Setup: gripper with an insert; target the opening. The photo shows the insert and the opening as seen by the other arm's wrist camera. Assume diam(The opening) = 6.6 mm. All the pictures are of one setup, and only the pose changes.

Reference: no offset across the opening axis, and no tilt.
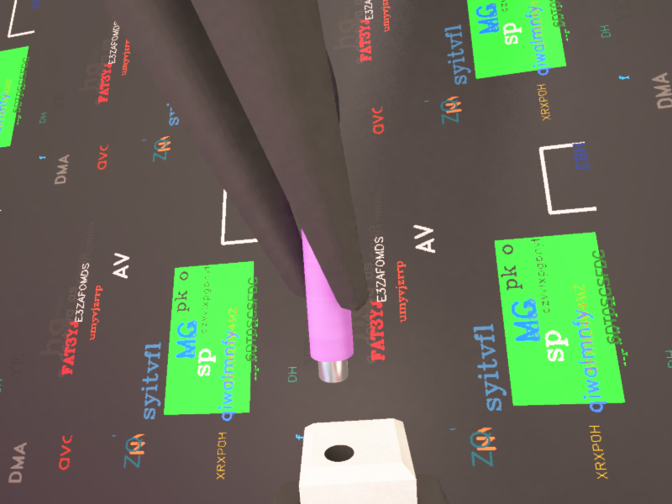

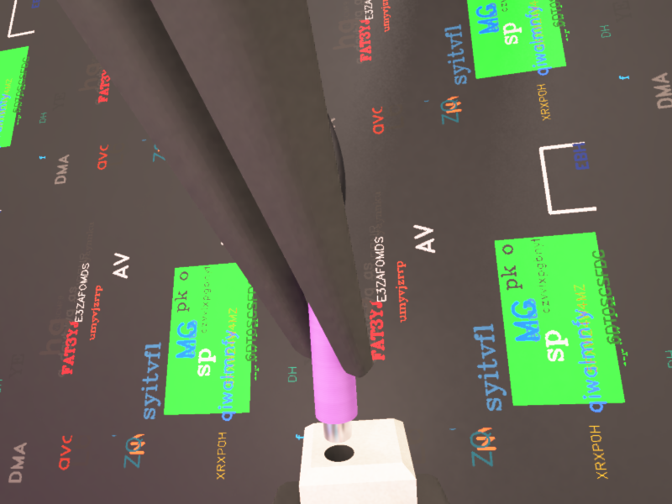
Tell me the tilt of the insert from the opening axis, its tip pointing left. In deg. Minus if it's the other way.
0
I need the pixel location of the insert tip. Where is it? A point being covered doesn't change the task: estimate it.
x=338, y=435
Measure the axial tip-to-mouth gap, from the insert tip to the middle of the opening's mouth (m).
0.004 m
